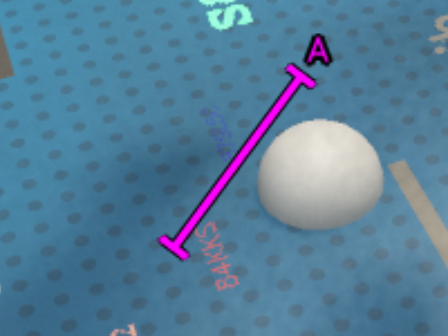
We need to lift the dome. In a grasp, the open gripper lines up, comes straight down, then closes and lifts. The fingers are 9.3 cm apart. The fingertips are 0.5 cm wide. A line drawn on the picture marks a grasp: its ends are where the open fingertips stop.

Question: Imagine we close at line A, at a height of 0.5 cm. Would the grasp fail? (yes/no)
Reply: yes
